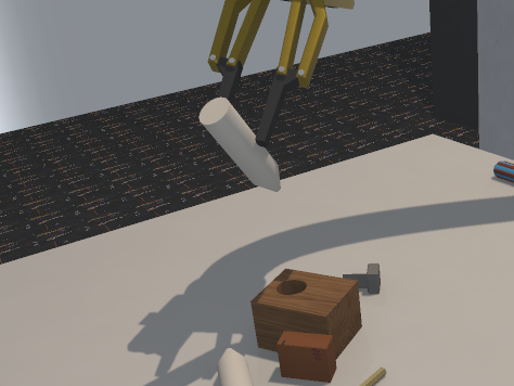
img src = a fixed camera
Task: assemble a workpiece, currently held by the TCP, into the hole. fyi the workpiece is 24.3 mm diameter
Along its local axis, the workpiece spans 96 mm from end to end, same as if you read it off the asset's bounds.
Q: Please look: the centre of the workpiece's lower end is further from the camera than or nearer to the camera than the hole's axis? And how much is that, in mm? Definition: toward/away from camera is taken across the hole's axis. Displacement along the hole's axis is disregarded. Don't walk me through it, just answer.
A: further, 3.8 mm

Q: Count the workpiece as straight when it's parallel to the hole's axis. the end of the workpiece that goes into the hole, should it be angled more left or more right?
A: left

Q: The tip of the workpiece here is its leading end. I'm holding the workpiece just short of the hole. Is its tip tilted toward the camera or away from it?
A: Away from the camera.

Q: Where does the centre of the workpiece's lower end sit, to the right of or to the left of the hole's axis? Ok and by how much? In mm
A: left, 0.4 mm
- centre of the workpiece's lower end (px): (277, 188)
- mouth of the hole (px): (291, 286)
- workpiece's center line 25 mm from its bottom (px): (262, 170)
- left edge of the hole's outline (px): (276, 288)
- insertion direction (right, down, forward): [0.13, 0.91, 0.39]
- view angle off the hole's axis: 61°
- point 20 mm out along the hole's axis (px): (288, 265)
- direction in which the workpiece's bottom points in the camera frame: [0.47, 0.54, 0.70]
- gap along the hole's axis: 86.9 mm
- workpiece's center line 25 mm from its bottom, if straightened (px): (273, 158)
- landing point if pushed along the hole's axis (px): (290, 284)
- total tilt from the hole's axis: 34°
